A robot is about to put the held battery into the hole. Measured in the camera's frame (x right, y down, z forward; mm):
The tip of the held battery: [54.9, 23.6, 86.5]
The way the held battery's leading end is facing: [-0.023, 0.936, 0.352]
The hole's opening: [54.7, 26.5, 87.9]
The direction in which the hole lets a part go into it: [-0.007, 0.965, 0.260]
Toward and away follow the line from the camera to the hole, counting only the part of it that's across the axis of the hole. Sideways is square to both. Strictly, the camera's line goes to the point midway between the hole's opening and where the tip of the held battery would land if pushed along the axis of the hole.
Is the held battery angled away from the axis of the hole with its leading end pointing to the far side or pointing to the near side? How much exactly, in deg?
4° to the far side
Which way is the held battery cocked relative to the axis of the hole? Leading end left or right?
Left
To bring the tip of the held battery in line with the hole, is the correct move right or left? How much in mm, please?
1 mm left
